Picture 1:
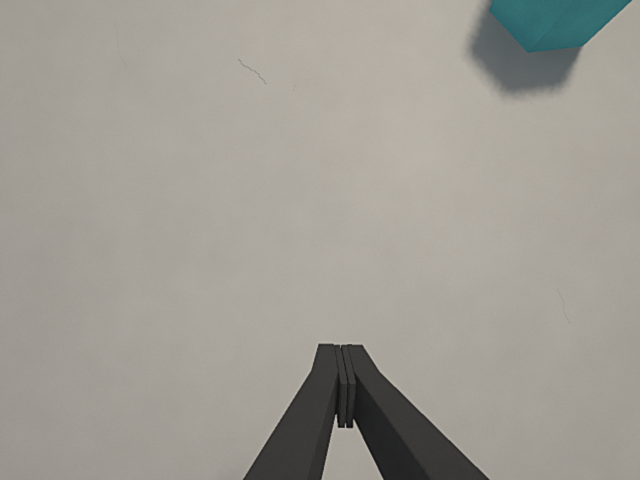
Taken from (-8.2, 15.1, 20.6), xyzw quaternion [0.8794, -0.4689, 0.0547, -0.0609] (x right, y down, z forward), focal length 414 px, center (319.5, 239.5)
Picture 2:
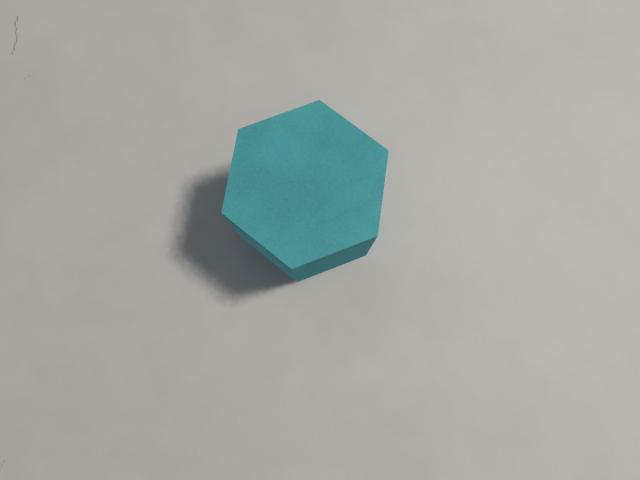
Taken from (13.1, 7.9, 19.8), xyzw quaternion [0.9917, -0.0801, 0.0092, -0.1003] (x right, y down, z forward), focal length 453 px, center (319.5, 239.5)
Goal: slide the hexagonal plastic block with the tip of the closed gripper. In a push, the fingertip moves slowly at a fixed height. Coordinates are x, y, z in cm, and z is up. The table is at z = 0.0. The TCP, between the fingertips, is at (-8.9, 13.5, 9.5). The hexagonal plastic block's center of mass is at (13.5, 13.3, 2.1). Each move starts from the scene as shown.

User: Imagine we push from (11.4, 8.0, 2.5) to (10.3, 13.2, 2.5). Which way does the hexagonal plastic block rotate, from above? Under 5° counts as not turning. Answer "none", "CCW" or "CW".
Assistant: CW

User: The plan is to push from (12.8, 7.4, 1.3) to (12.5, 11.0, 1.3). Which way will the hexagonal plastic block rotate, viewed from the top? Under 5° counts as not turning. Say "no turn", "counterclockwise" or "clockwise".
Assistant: clockwise

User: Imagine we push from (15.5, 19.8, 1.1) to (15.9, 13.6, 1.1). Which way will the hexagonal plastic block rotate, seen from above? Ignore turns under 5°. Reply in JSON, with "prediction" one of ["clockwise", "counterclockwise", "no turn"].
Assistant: {"prediction": "clockwise"}

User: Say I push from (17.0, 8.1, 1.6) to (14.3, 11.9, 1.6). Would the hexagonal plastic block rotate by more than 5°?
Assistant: No

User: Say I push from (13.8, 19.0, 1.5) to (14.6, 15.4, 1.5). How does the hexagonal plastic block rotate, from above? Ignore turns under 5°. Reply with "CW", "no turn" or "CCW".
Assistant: CW

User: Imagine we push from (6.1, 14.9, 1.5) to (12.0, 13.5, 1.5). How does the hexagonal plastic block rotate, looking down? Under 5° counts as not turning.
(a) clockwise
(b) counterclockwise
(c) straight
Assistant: c

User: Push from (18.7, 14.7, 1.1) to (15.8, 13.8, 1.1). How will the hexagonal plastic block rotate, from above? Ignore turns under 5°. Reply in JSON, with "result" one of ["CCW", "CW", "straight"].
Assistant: {"result": "straight"}

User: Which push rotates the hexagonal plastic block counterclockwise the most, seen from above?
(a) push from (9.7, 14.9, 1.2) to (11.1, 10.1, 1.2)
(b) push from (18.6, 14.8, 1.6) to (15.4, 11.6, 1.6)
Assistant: (a)
